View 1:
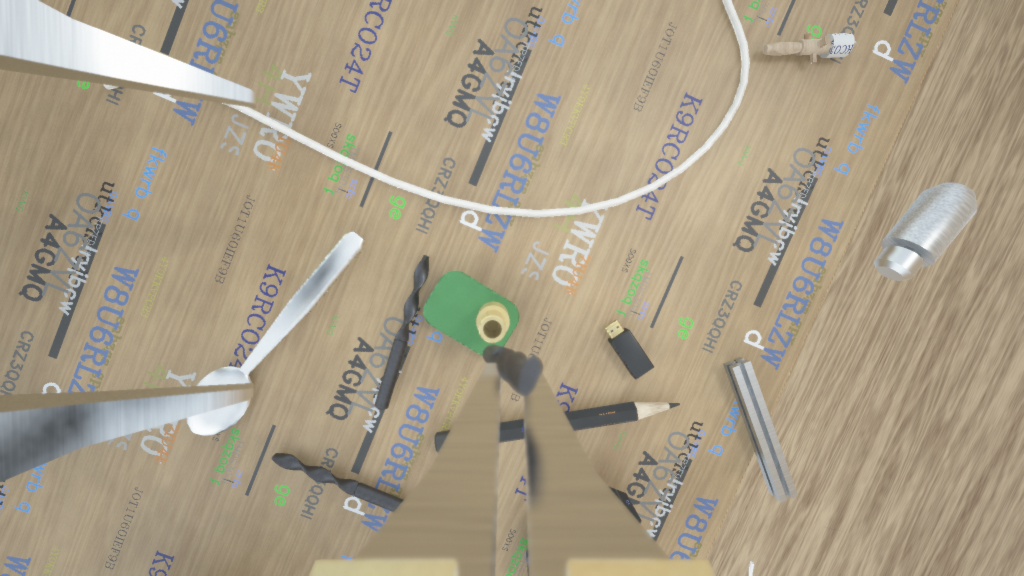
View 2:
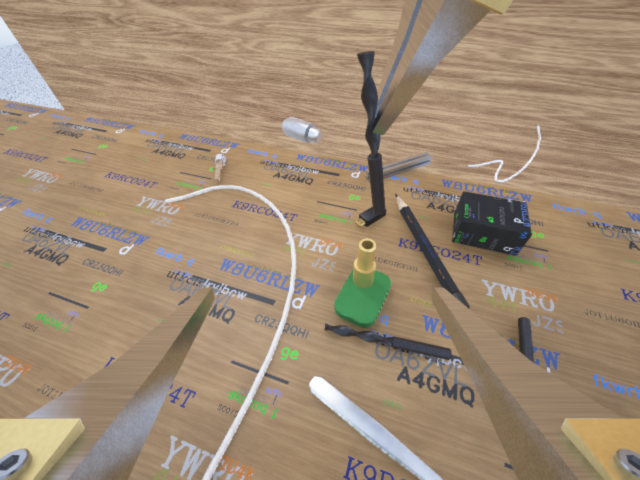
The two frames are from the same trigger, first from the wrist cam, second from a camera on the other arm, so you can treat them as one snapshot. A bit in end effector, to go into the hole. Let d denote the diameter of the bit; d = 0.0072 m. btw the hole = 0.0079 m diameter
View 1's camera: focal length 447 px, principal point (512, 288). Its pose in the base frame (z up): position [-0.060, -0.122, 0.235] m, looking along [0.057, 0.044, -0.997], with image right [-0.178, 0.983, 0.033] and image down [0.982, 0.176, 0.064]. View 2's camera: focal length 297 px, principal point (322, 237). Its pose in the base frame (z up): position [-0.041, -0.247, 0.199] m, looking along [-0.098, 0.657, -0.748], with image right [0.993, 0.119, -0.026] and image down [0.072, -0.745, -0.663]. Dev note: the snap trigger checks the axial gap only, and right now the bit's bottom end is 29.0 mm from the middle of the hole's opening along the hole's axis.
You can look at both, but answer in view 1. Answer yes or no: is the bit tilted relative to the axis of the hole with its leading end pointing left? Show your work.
Leading end at (492, 354)
50 mm back along its center line: (508, 363)
If it were straight, that would be at (490, 397)
The difference has a component of 17.9 px right
At about 4.07 px/mm, that's 17.9 / 4.07 = 4.4 mm
Its rear end leans asin(4.4 / 50) = 5° that way, so its leading end points left
Final answer: Yes
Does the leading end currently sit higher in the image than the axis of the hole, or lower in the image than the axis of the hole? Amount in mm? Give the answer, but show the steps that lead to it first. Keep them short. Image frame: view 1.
Leading end at (492, 354), hole at (492, 329)
Gap along the axis ≈ 29.0 mm
Pushed straight in, it lands at (493, 339)
Its miss has a component of 10.6 px down in the image
Scale that way ≈ 2.35 px/mm
Offset = 10.6 / 2.35 = 4.5 mm
Final answer: Lower, 4.5 mm
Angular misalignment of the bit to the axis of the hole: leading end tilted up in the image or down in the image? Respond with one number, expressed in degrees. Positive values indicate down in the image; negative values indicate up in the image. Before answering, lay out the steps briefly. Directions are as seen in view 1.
Leading end at (492, 354)
50 mm back along its center line: (508, 363)
If it were straight, that would be at (490, 397)
The difference has a component of 33.1 px up in the image
At about 4.01 px/mm, that's 33.1 / 4.01 = 8.3 mm
Its rear end leans asin(8.3 / 50) = 10° that way, so its leading end points down in the image
Final answer: +10
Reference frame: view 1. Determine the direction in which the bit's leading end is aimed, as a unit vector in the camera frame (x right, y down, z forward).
[-0.12, 0.10, 0.99]
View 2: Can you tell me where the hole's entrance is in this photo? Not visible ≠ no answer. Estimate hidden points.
(367, 244)
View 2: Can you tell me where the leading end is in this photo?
(379, 211)
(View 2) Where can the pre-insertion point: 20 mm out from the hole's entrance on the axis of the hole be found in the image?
(370, 223)
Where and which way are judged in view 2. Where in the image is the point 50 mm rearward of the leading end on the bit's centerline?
(372, 131)
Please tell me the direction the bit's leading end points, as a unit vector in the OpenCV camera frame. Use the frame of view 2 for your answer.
[0.20, 0.71, 0.68]
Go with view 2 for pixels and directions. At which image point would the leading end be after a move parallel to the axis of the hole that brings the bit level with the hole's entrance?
(374, 243)
